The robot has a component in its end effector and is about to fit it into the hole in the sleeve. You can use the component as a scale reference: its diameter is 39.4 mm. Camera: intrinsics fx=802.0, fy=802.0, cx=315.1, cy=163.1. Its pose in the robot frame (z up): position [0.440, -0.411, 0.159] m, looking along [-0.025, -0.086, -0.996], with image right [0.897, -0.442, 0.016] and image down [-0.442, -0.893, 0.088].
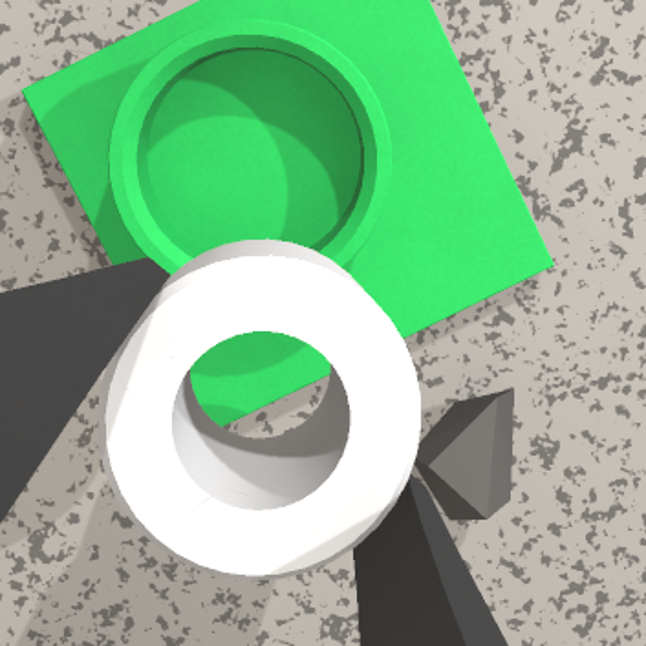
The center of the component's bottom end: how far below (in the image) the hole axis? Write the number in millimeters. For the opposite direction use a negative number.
29.9
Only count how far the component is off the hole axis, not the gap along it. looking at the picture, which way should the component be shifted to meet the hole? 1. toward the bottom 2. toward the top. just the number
2
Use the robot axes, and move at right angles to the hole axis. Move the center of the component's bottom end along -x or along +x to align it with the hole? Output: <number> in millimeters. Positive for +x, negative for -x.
11.0
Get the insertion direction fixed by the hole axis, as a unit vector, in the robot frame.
[0.00, 0.00, -1.00]
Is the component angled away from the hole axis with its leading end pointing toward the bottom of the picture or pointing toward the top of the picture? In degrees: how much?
down, 6°
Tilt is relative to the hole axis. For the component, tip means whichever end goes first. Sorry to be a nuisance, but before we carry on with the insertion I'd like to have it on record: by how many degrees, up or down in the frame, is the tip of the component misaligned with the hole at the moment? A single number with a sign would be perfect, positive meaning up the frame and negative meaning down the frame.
-6°
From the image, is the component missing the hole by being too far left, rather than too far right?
No
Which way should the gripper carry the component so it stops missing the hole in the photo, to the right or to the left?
It should carry it to the left.
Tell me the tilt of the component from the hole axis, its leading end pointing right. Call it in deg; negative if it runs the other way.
-3
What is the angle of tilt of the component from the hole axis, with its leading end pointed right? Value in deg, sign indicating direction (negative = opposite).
-3
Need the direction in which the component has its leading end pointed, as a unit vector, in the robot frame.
[-0.10, -0.07, -0.99]
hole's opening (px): [250, 163]
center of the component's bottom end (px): [260, 367]
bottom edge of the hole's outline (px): [250, 276]
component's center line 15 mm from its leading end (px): [261, 394]
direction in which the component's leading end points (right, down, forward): [-0.07, 0.01, 1.00]
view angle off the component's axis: 13°
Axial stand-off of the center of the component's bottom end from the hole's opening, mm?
Can't tell exactly from nearly end-on: probably 10 to 25 mm. A side view would settle it.
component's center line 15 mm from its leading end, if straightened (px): [254, 405]
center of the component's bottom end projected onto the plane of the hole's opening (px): [266, 333]
